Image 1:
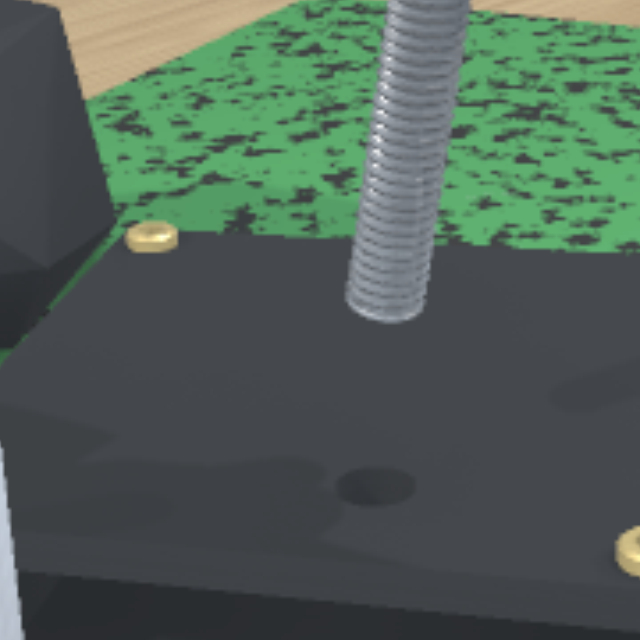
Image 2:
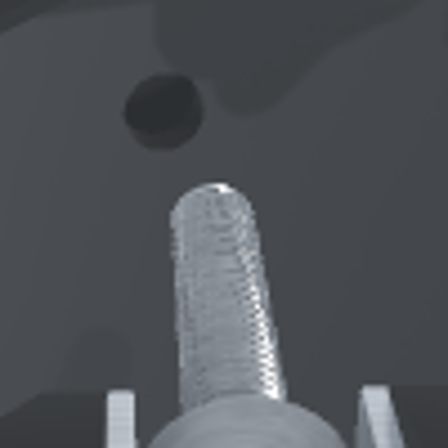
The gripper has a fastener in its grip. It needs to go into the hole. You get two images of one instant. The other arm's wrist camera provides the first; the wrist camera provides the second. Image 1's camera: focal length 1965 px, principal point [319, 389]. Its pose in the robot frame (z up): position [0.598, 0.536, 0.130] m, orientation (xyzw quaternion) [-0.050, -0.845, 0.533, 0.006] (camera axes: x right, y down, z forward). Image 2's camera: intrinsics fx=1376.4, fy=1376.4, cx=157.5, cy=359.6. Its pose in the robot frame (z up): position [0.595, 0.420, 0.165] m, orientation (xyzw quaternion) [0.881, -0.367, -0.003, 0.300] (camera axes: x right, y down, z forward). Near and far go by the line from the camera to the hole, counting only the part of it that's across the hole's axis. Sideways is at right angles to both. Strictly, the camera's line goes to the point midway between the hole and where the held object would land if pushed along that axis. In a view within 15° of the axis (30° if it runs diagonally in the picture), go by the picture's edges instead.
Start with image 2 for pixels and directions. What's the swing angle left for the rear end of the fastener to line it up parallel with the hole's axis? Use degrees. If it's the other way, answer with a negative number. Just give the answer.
-10
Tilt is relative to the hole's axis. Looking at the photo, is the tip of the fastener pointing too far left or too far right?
It's pointing too far right.
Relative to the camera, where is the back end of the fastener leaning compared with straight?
Toward the camera
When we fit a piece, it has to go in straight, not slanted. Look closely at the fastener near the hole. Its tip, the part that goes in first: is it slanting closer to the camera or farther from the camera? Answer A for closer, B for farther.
B
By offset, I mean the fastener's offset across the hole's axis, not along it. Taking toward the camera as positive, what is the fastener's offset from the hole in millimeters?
-2.7 mm
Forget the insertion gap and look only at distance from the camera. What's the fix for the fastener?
Move it toward the camera.
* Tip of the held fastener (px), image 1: [384, 303]
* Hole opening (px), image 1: [375, 486]
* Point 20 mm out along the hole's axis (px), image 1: [369, 308]
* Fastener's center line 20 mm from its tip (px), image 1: [411, 121]
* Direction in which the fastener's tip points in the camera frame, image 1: [-0.11, 0.84, 0.54]
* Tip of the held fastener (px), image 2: [212, 220]
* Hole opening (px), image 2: [164, 112]
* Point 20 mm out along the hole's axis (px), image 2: [212, 195]
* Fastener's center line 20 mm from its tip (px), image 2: [225, 331]
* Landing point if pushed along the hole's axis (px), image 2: [167, 138]
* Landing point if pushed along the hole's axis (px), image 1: [389, 474]
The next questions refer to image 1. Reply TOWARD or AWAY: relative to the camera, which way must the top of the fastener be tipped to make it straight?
AWAY
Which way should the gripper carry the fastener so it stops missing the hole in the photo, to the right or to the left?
It should carry it to the left.
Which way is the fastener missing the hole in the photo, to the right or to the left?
It's missing it to the right.
